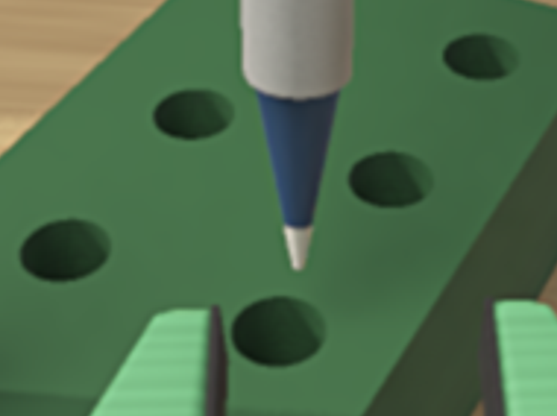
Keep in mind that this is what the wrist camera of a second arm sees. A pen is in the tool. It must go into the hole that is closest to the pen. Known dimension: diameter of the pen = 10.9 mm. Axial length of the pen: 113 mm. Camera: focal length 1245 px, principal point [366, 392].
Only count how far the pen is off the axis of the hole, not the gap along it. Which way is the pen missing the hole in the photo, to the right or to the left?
It's missing it to the right.
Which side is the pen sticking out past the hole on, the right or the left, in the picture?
right
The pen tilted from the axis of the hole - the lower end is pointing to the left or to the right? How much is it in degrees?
2 deg left
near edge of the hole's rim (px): [280, 367]
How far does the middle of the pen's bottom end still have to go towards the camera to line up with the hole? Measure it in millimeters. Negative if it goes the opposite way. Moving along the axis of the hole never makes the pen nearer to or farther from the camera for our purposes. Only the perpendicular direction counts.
-0.6
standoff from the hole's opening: 11.3 mm
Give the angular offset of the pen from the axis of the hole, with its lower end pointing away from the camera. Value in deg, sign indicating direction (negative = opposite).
-8
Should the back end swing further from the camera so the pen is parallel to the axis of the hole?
no
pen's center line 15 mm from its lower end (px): [298, 152]
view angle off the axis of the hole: 43 deg
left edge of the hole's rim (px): [230, 333]
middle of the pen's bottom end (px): [298, 266]
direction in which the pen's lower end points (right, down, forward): [-0.03, 0.74, 0.67]
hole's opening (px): [278, 331]
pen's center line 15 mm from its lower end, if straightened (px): [293, 164]
